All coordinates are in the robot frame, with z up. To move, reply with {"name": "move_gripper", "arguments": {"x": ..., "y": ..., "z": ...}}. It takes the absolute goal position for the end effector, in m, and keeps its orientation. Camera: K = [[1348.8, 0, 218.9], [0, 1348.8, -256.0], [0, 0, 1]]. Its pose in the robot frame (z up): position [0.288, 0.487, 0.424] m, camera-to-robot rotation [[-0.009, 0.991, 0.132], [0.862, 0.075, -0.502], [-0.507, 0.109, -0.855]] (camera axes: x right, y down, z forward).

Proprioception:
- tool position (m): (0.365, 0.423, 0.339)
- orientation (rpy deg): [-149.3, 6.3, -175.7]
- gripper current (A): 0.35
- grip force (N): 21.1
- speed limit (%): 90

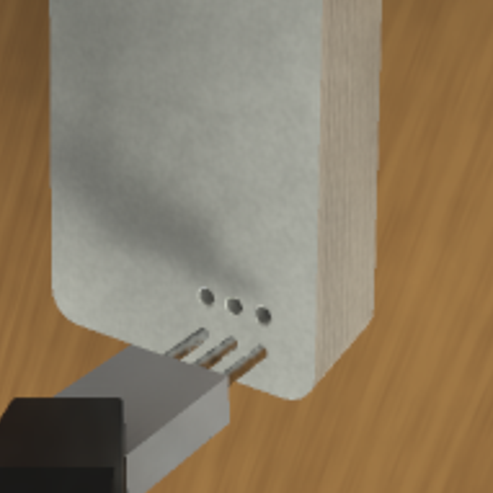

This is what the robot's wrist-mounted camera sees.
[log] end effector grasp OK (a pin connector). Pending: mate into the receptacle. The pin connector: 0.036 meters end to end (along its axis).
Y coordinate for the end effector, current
0.423 m
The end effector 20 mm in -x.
{"name": "move_gripper", "arguments": {"x": 0.345, "y": 0.423, "z": 0.339}}
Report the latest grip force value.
21.1 N
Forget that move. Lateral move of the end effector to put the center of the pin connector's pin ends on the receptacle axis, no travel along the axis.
{"name": "move_gripper", "arguments": {"x": 0.366, "y": 0.419, "z": 0.339}}
